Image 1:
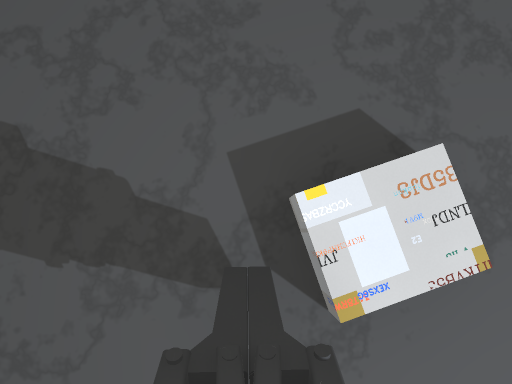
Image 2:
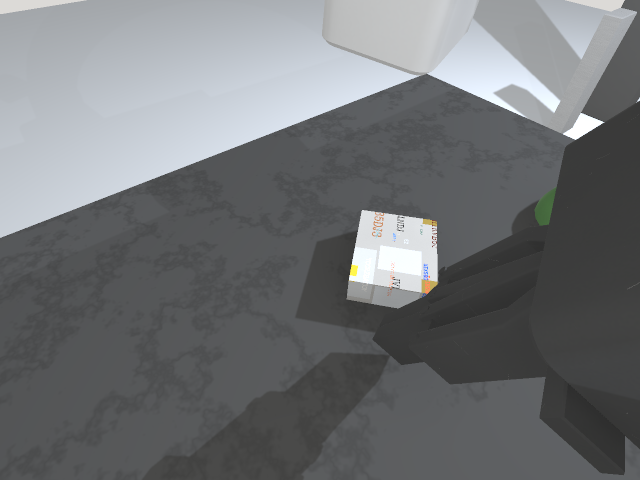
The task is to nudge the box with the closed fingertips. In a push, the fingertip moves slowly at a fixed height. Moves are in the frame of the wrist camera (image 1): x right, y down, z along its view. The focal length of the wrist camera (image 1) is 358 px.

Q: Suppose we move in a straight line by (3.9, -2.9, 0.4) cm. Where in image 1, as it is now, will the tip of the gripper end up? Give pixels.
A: (342, 215)

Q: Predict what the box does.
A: It slides, and turns clockwise by about 10° (seen from above).
